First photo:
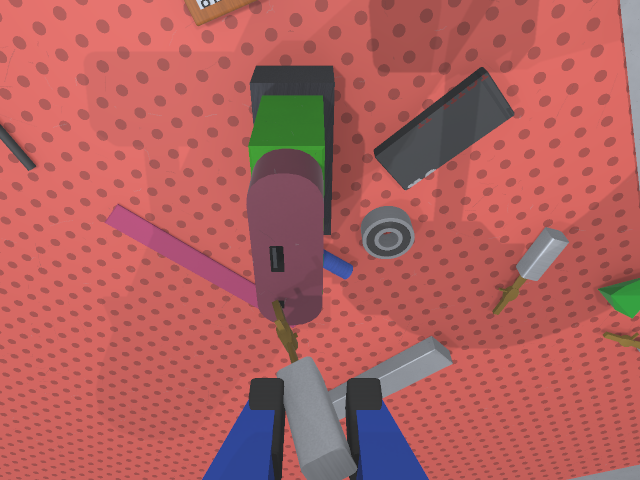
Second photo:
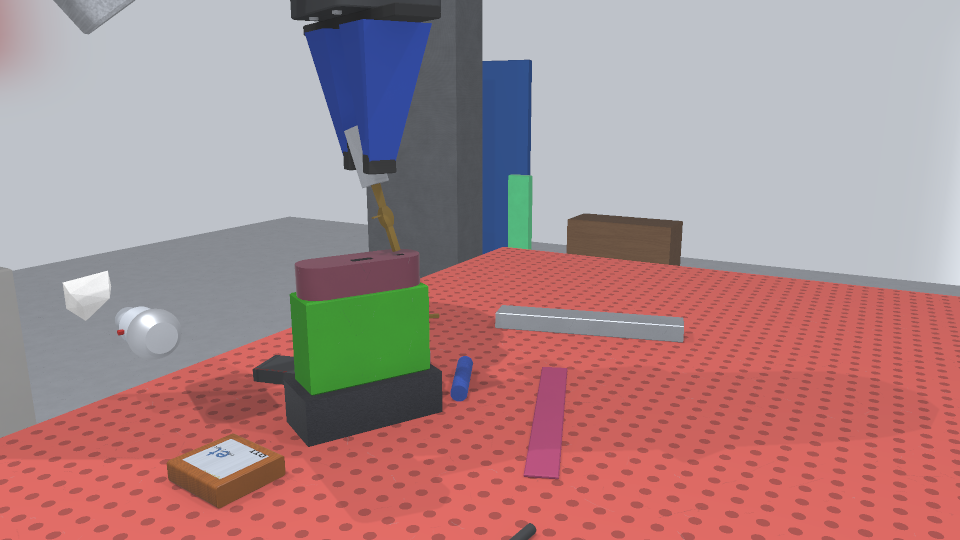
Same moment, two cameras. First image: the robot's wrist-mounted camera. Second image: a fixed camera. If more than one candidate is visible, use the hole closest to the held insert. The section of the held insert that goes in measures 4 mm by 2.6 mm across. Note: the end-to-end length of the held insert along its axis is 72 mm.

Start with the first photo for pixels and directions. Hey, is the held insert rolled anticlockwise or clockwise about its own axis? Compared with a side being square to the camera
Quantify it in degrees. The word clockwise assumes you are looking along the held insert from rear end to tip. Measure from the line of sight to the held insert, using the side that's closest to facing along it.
Unclear from this view: somewhere between 5° clockwise and 28° anticlockwise. I'd look again from closer, or from another side.
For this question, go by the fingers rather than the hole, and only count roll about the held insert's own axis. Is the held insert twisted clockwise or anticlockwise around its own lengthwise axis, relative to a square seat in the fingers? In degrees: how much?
Unclear from this view: probably between 1° anticlockwise and 34° anticlockwise. I'd look again from closer, or from another side.
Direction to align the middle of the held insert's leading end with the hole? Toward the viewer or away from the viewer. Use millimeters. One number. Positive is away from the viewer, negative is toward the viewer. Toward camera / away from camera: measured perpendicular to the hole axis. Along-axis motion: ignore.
+2.5
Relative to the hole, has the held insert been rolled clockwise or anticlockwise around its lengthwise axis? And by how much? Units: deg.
Can't tell exactly from this view: somewhere between 9° anticlockwise and 42° anticlockwise. A closer look or another angle would help.
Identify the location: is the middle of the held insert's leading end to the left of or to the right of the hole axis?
Left
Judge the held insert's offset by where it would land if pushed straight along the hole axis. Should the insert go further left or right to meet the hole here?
right
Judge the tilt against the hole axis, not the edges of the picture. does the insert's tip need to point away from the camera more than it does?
no
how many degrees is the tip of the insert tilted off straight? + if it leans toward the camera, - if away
-12°
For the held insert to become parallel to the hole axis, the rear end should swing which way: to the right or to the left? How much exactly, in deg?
14° left
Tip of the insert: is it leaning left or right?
Left.
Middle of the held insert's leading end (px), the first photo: (276, 304)
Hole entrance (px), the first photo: (280, 304)
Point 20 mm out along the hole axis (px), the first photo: (276, 344)
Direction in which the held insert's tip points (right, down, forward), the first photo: [-0.26, -0.44, 0.86]
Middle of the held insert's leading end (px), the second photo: (396, 251)
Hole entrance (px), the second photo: (400, 254)
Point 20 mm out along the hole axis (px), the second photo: (399, 219)
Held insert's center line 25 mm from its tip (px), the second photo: (383, 208)
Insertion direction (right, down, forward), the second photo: [0.00, 0.97, 0.23]
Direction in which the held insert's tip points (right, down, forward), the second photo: [0.29, 0.95, 0.10]
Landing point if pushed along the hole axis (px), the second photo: (396, 255)
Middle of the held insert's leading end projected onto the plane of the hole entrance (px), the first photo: (277, 299)
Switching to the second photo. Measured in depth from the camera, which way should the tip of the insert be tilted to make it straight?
Away from the camera
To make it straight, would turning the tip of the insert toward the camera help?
No
